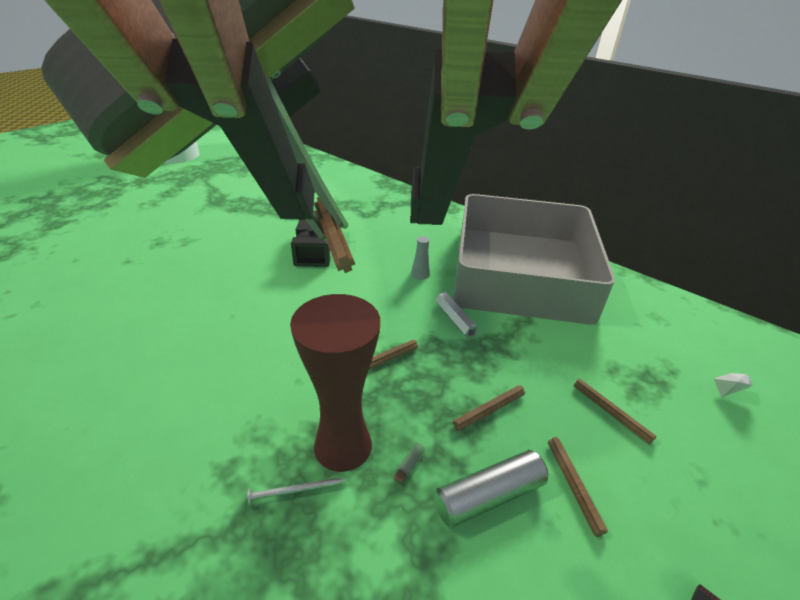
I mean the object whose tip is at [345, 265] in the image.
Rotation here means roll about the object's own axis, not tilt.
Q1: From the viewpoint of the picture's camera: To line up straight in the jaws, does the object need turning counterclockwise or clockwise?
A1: Counterclockwise
